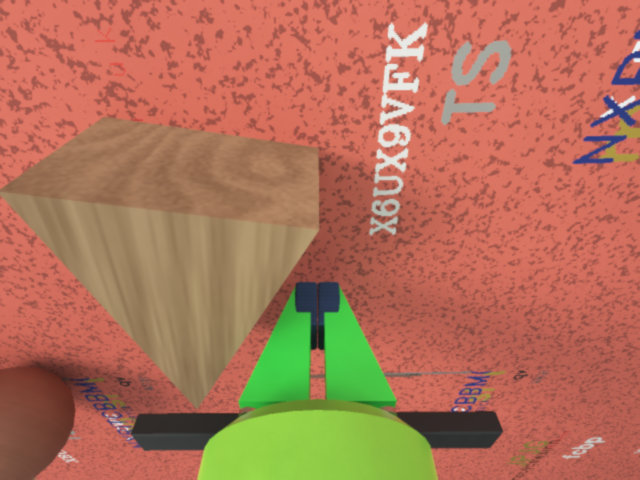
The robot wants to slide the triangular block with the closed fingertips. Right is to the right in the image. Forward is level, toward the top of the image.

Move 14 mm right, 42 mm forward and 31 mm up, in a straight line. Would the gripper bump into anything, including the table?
No.
